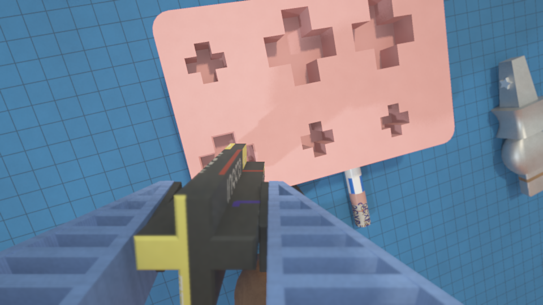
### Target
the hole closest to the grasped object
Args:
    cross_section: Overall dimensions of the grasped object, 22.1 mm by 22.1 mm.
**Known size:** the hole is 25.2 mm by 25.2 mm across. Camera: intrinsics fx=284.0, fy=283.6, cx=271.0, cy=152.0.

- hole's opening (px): (229, 161)
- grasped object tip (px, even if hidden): (239, 168)
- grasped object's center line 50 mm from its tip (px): (217, 211)
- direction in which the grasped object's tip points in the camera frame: [0.00, -0.16, 0.99]
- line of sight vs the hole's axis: 11 degrees
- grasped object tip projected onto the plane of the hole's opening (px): (235, 163)
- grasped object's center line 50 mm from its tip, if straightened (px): (264, 203)

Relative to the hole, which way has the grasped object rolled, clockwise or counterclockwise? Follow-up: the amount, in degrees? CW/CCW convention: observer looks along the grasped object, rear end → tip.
clockwise, 12 degrees

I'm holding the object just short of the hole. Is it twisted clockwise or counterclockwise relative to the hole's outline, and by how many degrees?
Clockwise, 12 degrees.

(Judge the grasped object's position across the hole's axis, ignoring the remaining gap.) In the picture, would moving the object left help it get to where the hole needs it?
Yes

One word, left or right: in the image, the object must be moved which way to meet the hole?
left

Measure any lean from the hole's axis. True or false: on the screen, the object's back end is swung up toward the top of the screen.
False

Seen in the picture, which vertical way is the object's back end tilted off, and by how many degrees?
Down, 2°

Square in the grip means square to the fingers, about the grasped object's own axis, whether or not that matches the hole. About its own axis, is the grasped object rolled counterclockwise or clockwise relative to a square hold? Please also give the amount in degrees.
0 degrees

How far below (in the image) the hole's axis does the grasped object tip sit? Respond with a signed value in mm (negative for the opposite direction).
1.2

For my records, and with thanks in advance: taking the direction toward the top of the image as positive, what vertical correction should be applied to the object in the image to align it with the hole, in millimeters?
+1.2 mm

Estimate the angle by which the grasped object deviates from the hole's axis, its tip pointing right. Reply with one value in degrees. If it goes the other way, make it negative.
14

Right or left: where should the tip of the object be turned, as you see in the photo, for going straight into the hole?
left
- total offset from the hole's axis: 2.9 mm
